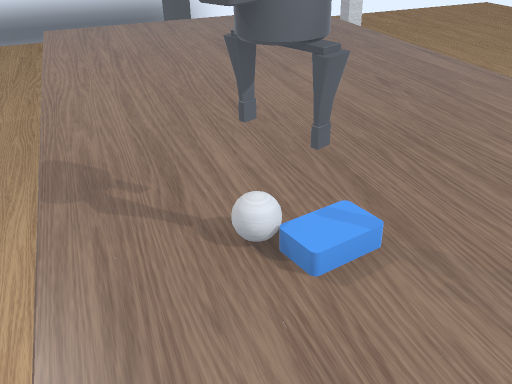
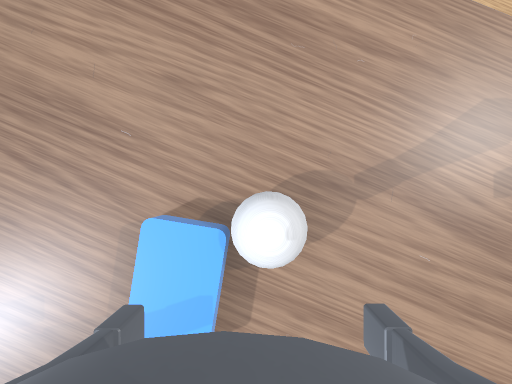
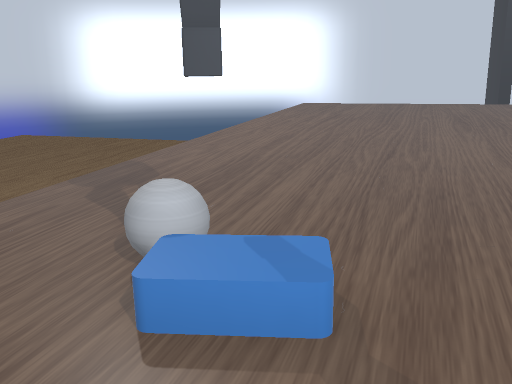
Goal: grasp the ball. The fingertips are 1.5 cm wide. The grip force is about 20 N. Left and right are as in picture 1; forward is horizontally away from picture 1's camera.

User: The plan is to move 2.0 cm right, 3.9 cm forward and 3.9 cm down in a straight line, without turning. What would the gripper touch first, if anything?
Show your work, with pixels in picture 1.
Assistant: Path of the gripper's tip: (281, 131) to (298, 151)
Height above the table: 11.4 cm to 7.5 cm
Nothing is in the way.
Answer: Nothing
